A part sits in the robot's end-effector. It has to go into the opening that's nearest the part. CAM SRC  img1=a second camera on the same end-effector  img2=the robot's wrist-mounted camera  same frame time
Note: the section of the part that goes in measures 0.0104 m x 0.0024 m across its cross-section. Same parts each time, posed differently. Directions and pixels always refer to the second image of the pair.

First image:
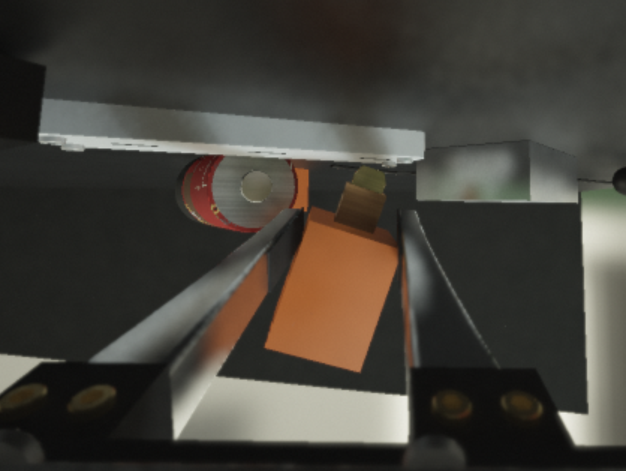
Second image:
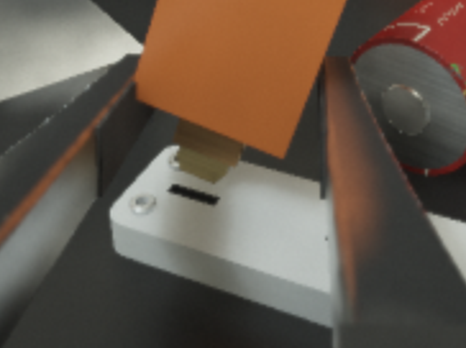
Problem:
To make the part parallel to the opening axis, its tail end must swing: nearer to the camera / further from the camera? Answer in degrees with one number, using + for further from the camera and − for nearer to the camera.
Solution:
-1.4
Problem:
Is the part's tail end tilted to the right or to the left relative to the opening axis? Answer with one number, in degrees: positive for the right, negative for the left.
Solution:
+19.0

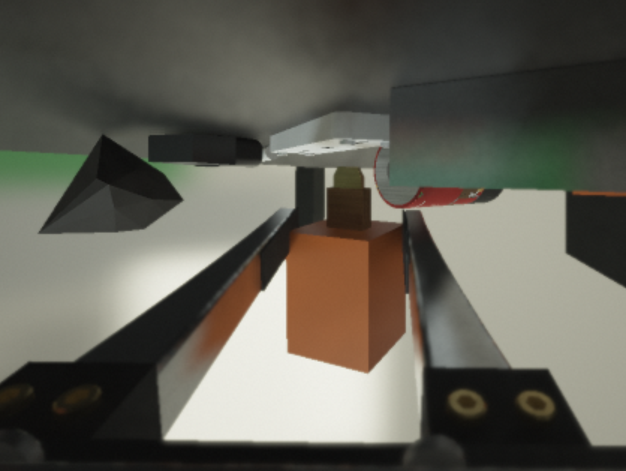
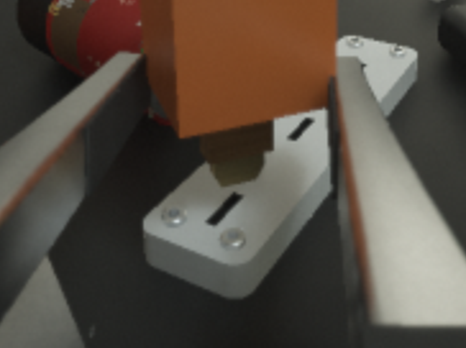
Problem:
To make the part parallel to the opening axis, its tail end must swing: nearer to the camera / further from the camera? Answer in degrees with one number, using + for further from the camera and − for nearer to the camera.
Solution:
-4.5
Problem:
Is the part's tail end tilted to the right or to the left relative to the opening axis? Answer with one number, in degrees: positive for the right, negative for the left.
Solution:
+0.1

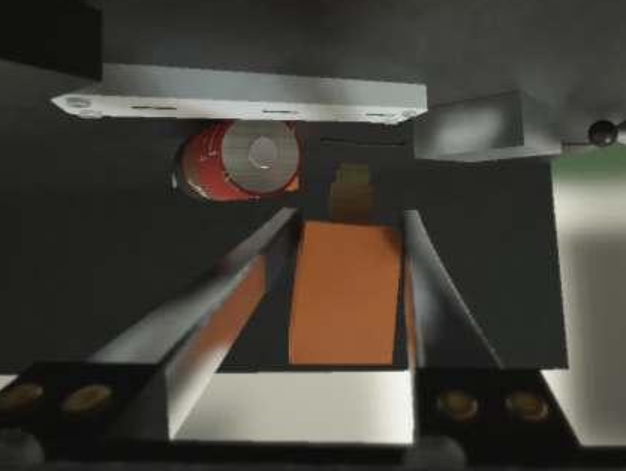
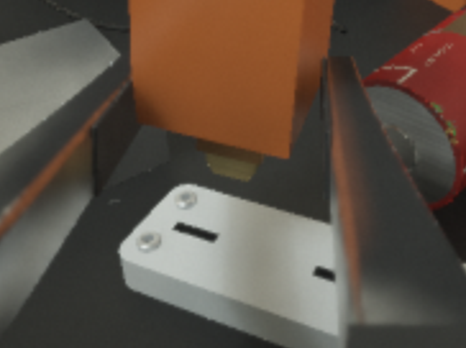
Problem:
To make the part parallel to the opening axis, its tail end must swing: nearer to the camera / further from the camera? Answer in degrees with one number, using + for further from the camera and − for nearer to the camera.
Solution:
+4.9
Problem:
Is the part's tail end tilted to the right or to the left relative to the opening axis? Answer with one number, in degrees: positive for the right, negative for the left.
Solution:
+7.4

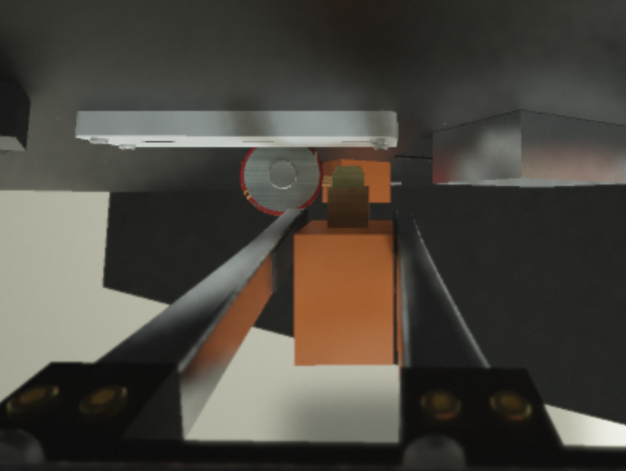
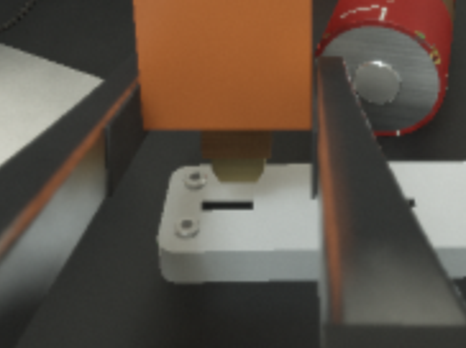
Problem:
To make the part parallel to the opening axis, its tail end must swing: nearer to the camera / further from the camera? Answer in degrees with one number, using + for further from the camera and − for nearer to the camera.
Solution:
-6.0
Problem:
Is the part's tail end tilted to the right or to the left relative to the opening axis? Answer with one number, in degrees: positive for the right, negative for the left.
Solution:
+0.4

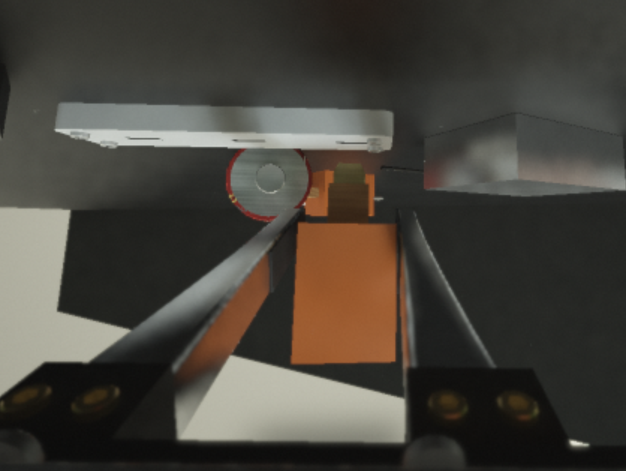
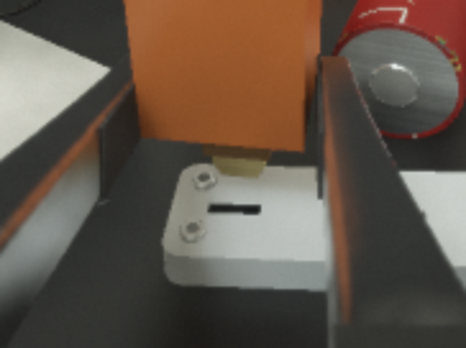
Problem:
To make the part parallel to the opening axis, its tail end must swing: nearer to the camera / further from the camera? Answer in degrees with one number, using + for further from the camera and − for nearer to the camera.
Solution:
0.0
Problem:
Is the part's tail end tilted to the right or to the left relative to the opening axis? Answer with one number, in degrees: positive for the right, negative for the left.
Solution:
0.0

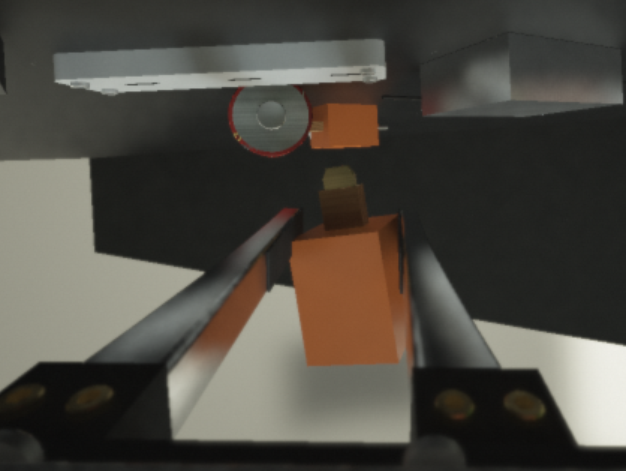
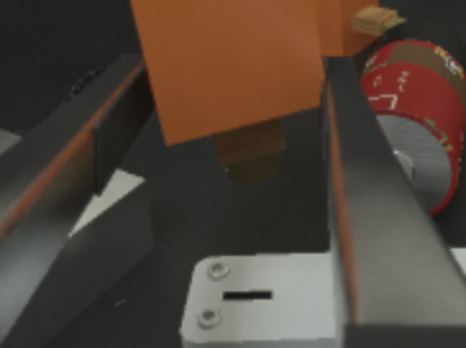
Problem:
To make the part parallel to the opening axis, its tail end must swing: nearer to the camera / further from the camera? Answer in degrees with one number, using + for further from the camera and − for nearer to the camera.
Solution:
-1.2
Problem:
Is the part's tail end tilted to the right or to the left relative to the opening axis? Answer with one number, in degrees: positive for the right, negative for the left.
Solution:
-6.2
